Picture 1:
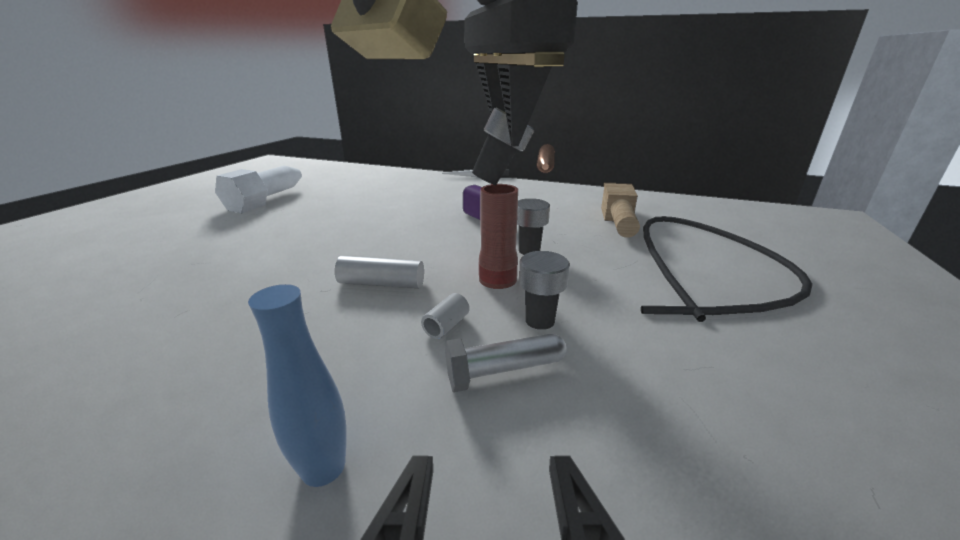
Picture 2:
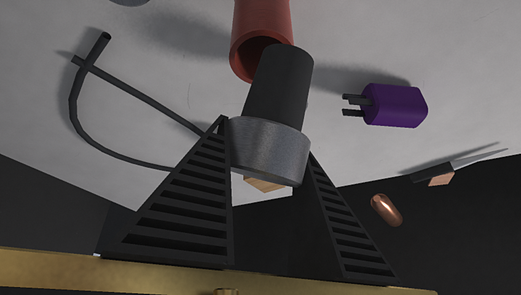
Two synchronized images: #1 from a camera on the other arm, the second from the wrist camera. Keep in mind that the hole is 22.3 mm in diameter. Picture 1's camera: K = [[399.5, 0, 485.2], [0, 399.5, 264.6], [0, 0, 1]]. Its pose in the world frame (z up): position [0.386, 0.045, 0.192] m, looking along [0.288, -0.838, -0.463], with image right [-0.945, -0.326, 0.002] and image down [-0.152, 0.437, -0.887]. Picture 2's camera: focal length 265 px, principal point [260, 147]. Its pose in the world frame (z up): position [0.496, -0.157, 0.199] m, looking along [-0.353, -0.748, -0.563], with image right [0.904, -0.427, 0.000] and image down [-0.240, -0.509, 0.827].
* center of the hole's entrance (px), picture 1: [499, 188]
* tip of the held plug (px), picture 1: [484, 178]
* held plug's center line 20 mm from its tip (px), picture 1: [497, 152]
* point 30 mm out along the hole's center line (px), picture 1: [500, 145]
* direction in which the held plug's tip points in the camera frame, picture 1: [-0.46, 0.83, 0.32]
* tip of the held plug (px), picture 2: [288, 59]
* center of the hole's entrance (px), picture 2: [262, 60]
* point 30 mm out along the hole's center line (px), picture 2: [262, 116]
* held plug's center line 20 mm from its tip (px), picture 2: [274, 108]
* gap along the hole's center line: 6.7 mm
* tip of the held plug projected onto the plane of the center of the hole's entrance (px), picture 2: [287, 48]
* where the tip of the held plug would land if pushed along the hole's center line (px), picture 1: [484, 187]
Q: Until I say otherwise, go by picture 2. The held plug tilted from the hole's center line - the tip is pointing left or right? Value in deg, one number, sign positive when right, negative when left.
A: +17
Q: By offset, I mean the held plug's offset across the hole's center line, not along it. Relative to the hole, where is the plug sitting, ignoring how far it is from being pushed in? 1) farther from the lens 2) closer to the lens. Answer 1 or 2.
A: 2
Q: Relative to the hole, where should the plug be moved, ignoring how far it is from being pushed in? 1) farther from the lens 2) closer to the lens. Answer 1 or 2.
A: 1
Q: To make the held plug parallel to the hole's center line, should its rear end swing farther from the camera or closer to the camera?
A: closer
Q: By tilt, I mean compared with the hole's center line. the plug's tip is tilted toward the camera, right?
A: yes
